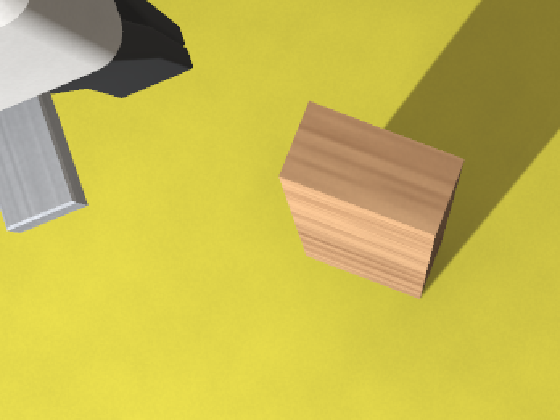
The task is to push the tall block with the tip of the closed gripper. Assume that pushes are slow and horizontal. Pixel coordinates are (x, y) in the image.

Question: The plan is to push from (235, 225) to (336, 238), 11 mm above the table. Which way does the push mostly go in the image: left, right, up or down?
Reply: right

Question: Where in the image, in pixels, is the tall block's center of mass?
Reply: (372, 215)

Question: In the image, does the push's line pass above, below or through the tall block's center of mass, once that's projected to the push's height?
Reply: Through it

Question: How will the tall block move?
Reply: It slides along with almost no turn.
